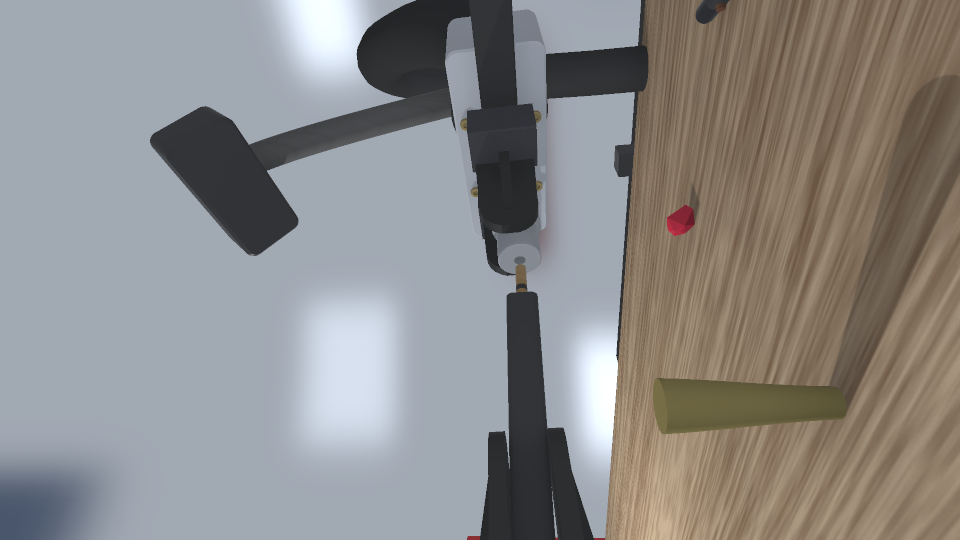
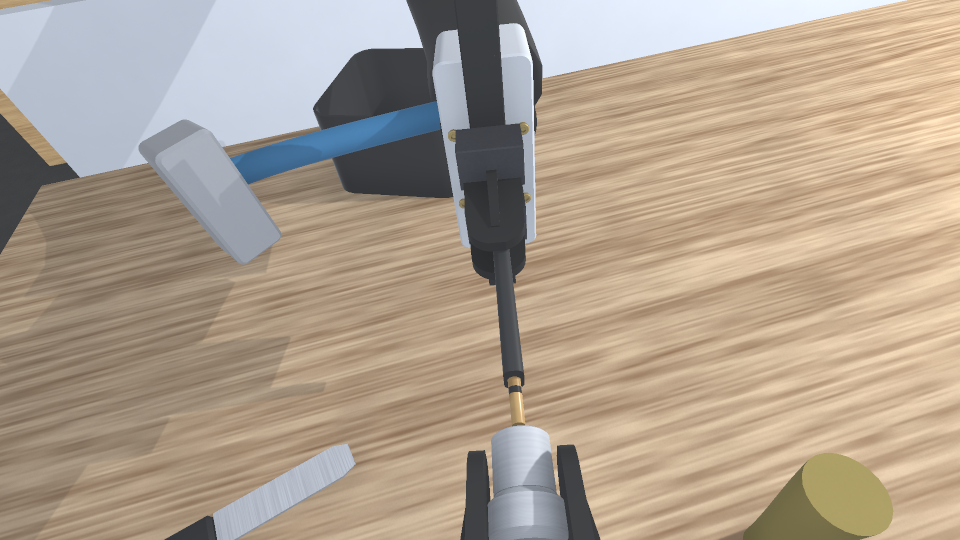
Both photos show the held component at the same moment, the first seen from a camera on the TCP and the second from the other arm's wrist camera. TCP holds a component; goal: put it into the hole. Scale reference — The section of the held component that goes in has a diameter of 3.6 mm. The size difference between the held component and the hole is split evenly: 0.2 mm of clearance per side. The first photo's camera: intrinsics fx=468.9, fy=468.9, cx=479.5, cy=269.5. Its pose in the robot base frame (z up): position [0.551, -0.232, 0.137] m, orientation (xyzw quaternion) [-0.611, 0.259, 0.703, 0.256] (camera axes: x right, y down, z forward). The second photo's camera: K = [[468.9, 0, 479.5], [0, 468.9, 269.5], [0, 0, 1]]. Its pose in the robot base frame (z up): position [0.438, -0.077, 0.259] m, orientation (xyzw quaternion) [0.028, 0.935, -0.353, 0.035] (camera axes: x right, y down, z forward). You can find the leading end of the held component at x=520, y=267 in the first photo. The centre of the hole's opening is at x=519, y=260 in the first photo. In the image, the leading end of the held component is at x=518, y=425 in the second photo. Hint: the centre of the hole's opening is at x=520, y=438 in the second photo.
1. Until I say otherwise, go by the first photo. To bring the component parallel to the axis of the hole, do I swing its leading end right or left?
left
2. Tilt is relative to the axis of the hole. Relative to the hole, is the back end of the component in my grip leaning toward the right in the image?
No
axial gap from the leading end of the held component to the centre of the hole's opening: 3.5 mm
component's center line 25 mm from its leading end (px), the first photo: x=523, y=329
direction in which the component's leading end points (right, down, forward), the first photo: [0.03, -0.72, 0.69]
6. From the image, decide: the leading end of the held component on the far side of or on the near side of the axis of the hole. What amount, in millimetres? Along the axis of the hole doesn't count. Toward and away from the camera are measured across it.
0.1 mm to the near side
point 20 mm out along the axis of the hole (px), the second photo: x=514, y=370
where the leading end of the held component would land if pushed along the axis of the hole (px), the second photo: x=519, y=438
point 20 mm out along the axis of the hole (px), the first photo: x=525, y=307
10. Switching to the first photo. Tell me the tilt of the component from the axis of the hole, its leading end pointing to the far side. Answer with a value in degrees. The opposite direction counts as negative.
1
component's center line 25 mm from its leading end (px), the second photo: x=510, y=343
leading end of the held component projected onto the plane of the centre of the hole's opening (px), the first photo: x=519, y=260
